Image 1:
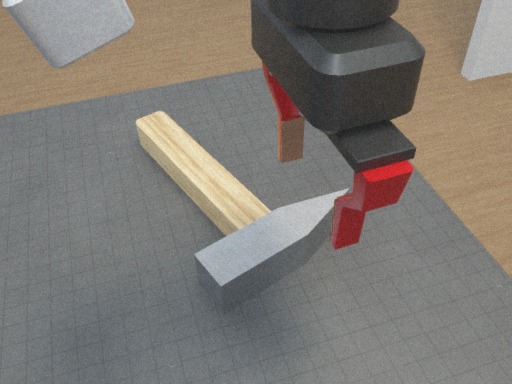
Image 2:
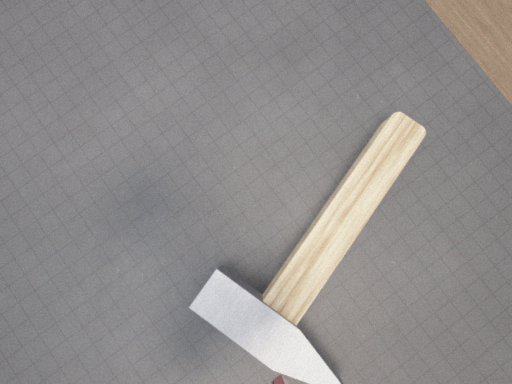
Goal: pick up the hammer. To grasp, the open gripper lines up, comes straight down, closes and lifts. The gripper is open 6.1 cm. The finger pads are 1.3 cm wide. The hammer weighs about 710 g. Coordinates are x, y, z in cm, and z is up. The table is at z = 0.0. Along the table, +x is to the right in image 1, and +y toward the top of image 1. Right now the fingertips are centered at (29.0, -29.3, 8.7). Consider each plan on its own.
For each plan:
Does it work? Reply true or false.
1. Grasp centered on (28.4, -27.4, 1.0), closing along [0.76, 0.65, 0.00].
false
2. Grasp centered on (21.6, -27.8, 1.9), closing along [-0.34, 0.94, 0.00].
false
